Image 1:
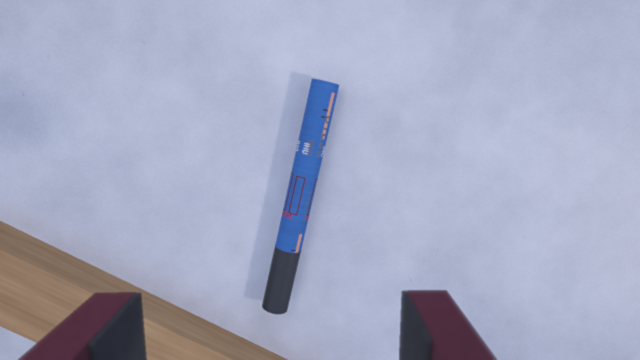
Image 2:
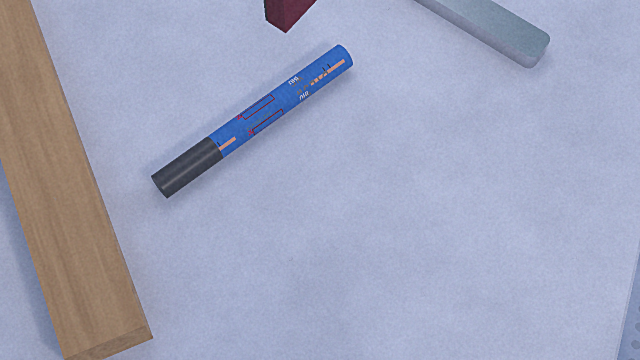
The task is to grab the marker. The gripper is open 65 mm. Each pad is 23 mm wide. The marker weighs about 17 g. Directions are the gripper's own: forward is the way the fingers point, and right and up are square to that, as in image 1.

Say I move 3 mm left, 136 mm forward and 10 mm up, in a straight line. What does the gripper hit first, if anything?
Nothing

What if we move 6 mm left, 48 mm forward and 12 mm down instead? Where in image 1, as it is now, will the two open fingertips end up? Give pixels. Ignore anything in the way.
(181, 292) and (355, 291)

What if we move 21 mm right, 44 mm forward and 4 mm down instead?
(253, 277) and (432, 276)

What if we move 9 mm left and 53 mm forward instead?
(176, 257) and (346, 256)

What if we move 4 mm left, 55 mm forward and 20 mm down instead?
(195, 303) and (359, 302)
